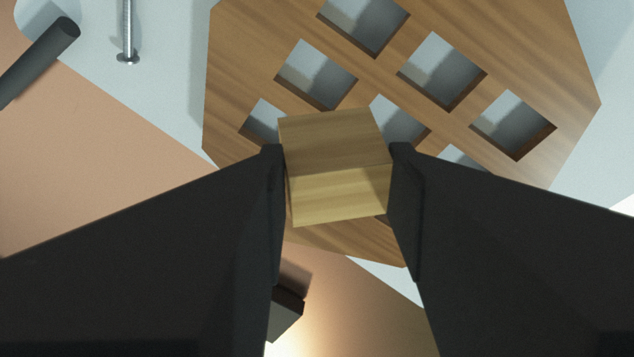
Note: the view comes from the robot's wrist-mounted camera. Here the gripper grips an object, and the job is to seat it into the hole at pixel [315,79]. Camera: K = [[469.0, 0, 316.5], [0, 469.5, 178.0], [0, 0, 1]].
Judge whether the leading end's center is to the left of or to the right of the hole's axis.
right
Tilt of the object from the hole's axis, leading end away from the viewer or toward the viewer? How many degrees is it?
toward, 5 degrees
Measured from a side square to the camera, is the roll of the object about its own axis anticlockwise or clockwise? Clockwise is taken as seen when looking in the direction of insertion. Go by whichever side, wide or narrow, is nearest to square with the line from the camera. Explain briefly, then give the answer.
Across its leading end, its midline runs from (279, 143) to (367, 132)
Square to the camera, that would run from (281, 150) to (366, 125)
So it's rolled about 12° clockwise
Answer: clockwise
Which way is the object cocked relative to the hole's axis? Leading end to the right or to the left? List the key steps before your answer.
Leading end at (323, 137)
20 mm back along its center line: (338, 188)
If it were straight, that would be at (315, 179)
The difference has a component of 25.6 px to the right
At about 4.04 px/mm, that's 25.6 / 4.04 = 6.3 mm
Its tail end leans asin(6.3 / 20) = 18° that way, so its leading end points to the left
Answer: left
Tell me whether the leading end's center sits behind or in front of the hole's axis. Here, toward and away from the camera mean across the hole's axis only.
in front
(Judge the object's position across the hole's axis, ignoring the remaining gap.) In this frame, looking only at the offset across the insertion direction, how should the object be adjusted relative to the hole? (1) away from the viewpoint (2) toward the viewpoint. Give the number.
1
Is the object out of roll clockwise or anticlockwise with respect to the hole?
anticlockwise
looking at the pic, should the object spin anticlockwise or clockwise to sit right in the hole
clockwise
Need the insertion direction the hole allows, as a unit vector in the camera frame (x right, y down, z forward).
[0.12, -0.58, 0.81]
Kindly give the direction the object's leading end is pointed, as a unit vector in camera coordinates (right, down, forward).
[-0.17, -0.69, 0.70]
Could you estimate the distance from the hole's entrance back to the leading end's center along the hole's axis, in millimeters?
58.1 mm
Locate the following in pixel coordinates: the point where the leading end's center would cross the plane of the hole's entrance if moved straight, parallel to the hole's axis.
(340, 60)
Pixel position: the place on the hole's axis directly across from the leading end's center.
(291, 160)
